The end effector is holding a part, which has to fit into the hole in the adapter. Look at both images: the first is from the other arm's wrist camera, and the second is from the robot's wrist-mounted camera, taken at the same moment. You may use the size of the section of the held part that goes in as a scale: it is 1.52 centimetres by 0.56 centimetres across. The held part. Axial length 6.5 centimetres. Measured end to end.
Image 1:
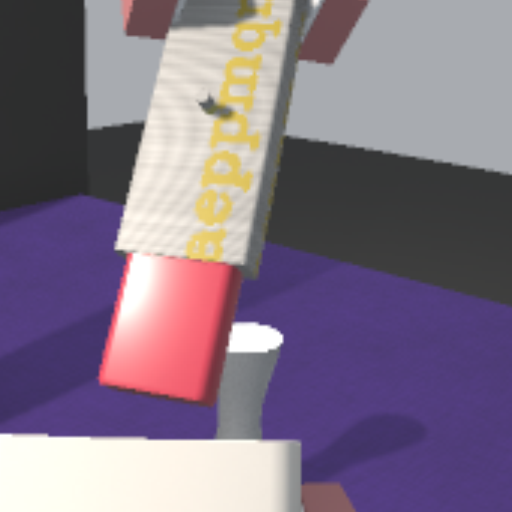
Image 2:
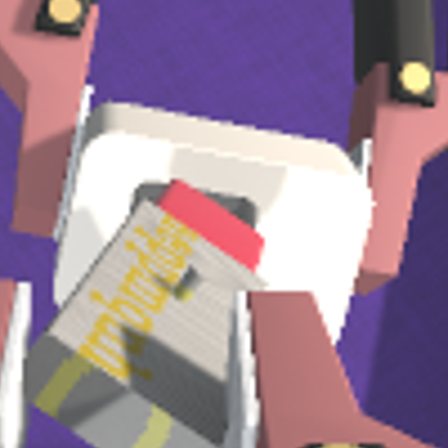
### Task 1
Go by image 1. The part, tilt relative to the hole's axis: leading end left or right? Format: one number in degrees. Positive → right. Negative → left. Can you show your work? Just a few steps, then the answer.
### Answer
Leading end at [155, 395]
50 mm back along its center line: [231, 50]
If it were straight, that would be at [161, 42]
The difference has a component of 70.5 px right
At about 6.98 px/mm, that's 70.5 / 6.98 = 10.1 mm
Its back end leans asin(10.1 / 50) = 12° that way, so its leading end points left
So: -12
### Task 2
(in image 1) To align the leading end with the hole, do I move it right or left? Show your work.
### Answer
Leading end at [155, 395], hole at [166, 443]
Gap along the axis ≈ 6.0 mm
Pushed straight in, it lands at [154, 442]
Its miss has a component of 11.9 px left
Scale that way ≈ 7.89 px/mm
Offset = 11.9 / 7.89 = 1.5 mm
So: Right
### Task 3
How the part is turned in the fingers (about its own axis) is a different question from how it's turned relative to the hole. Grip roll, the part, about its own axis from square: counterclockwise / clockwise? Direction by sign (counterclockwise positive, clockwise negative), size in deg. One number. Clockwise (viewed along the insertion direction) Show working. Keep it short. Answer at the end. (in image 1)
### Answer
Across its leading end, its midline runs from [104, 386] to [208, 405]
Square in the fingers, that would run from [100, 381] to [209, 408]
So it's rolled about 31° clockwise
So: -31
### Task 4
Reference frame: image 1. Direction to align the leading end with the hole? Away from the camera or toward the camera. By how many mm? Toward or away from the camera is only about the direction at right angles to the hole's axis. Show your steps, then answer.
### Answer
Image 1: leading end at [155, 395], hole at [166, 443]
Image 2: leading end at [209, 222], hole at [193, 216]
Let g be the gap along the axis, d the offset away from image 1's camera, and s the offset to the right in image 1
s ≈ -1.5 mm
In image 1 it looks 6.1 mm out along the axis: 1.0 g - 0.06 d = 6.1
In image 2 it looks 1.3 mm out along the axis: 0.31 g + 0.86 d - 0.4 s = 1.3
Solving: g = 6.0 mm, d = -1.4 mm
So: Away, 1.4 mm
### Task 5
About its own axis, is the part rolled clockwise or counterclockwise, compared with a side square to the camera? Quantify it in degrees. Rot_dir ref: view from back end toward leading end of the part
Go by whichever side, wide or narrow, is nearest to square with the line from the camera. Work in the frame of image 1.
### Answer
Clockwise, 22°
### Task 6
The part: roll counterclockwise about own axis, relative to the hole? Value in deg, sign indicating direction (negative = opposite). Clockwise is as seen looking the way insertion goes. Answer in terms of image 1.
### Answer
-21
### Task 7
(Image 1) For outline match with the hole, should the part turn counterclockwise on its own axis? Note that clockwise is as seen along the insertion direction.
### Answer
Yes
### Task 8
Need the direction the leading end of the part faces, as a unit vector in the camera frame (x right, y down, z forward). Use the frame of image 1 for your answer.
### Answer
[-0.23, 0.94, -0.26]
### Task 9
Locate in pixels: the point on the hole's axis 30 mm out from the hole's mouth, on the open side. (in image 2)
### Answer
[209, 294]
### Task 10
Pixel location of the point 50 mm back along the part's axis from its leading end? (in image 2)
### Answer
[143, 357]
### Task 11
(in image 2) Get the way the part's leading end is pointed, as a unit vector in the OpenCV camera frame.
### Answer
[0.21, -0.03, 0.98]
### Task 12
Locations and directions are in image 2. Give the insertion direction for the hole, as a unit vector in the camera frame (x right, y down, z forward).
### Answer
[0.01, -0.08, 1.00]
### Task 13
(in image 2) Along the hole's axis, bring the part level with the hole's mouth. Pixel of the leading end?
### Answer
[206, 209]
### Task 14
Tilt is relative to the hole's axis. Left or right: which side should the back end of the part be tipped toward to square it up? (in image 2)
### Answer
Right
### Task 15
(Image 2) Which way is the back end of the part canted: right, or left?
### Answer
It's canted left.
